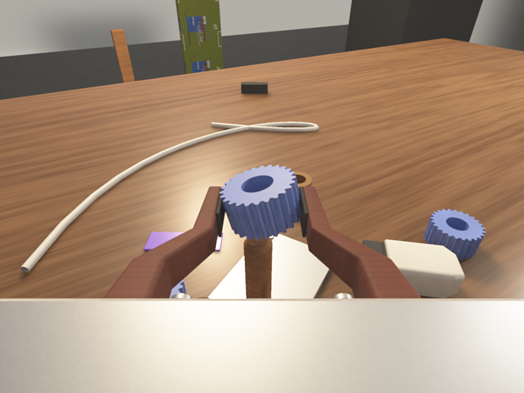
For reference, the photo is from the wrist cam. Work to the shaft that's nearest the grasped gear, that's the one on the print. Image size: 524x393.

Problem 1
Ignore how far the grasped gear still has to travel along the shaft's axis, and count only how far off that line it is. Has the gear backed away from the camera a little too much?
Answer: Yes

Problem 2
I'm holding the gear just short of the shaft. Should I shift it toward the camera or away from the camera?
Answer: I should shift it toward the camera.

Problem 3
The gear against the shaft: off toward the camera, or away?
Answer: away

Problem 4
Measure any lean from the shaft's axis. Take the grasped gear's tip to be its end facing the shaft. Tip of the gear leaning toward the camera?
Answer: Yes

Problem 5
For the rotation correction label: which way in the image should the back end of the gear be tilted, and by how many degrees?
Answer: Right, 13°

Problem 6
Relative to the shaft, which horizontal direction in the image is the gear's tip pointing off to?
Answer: Right

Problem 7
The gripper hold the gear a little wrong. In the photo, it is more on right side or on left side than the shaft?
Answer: Right side

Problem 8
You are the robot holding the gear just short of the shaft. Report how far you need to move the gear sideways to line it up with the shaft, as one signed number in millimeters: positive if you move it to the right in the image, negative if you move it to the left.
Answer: -3.4 mm
